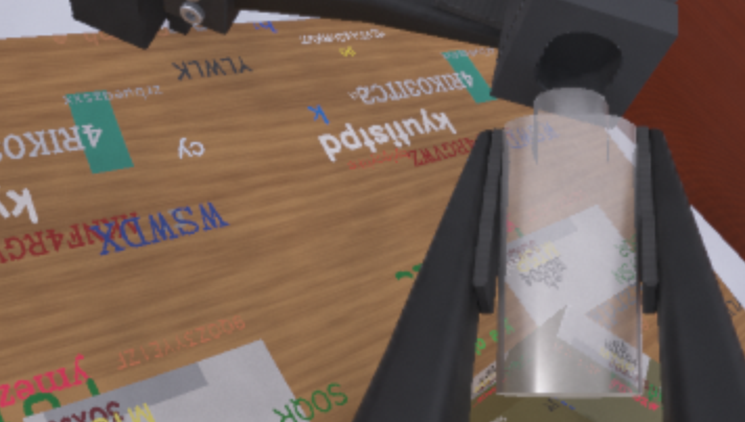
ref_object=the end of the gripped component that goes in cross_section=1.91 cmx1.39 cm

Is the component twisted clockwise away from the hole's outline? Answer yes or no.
No
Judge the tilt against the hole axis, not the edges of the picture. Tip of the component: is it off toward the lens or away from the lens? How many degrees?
Toward the lens, 13.4°
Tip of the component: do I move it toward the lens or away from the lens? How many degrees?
Away from the lens, 13.4°
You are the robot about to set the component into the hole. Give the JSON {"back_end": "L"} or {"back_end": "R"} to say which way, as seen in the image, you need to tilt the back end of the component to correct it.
{"back_end": "L"}
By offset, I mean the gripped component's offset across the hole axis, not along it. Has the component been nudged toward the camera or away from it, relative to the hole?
Away from it
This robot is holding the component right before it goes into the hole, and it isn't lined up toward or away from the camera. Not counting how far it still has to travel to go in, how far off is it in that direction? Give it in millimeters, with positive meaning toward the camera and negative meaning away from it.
-6.2 mm
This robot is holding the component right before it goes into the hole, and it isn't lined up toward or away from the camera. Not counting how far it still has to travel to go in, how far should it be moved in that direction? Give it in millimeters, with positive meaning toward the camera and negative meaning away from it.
+6.2 mm
